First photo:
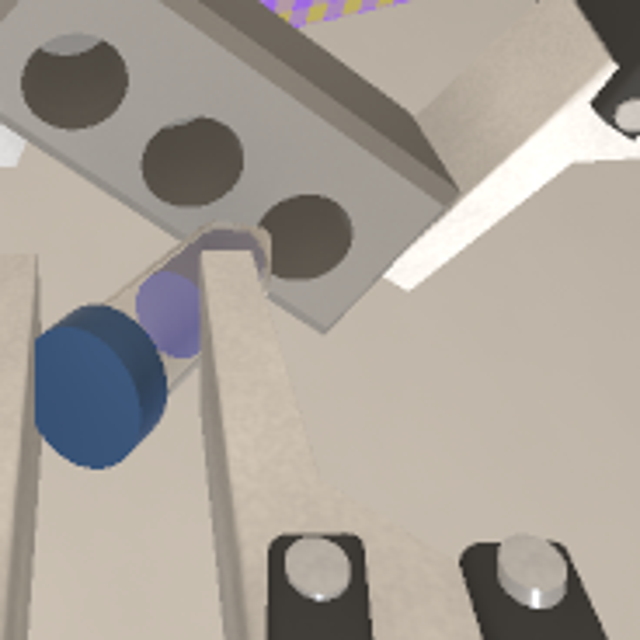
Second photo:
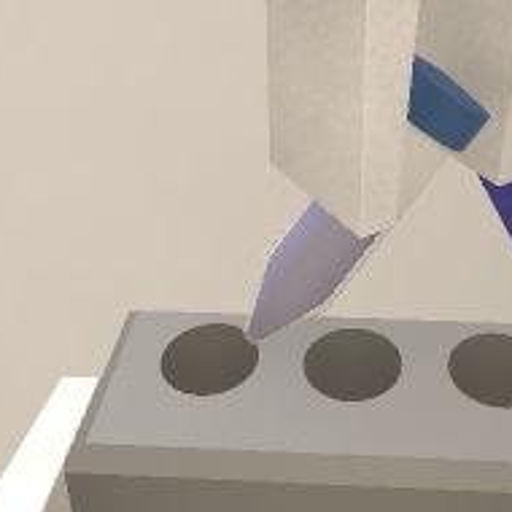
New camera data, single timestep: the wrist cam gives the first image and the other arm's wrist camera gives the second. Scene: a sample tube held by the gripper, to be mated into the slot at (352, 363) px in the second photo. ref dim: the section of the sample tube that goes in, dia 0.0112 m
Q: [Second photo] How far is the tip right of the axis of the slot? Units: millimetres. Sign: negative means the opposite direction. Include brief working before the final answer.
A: Tip at (252, 338), slot at (352, 363)
Gap along the axis ≈ 1.0 mm
Pushed straight in, it lands at (252, 343)
Its miss has a component of 99.1 px left
Scale that way ≈ 7.48 px/mm
Offset = 99.1 / 7.48 = 13.2 mm
Answer: -13.2

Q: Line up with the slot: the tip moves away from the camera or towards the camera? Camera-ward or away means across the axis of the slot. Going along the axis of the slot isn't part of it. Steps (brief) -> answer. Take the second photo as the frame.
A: The second photo: tip at (252, 338), slot at (352, 363)
The first photo: tip at (260, 238), slot at (192, 162)
Let g be the gap along the axis, d the offset away from the second photo's camera, and s the offset to the right in the second photo
s ≈ -13.2 mm
In the second photo it looks 3.4 mm out along the axis: 0.72 g + 0.7 d + 0.05 s = 3.4
In the first photo it looks 5.8 mm across the axis (right is positive): -0.72 d - 0.7 s = 5.8
Solving: g = 1.0 mm, d = 4.8 mm
Answer: towards

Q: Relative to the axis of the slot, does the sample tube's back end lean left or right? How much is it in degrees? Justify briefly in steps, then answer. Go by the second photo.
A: Tip at (252, 338)
30 mm back along its center line: (383, 168)
If it were straight, that would be at (238, 147)
The difference has a component of 145.0 px right
At about 7.99 px/mm, that's 145.0 / 7.99 = 18.1 mm
Its back end leans asin(18.1 / 30) = 37° that way, so its tip points left
Answer: 37 deg right

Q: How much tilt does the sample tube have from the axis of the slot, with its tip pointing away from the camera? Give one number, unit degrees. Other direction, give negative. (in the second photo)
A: -9
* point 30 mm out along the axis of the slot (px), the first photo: (239, 331)
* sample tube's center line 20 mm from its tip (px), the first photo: (191, 299)
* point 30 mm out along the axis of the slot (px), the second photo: (350, 170)
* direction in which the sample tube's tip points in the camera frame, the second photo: [-0.59, 0.79, 0.19]
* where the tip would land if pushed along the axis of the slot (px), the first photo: (259, 233)
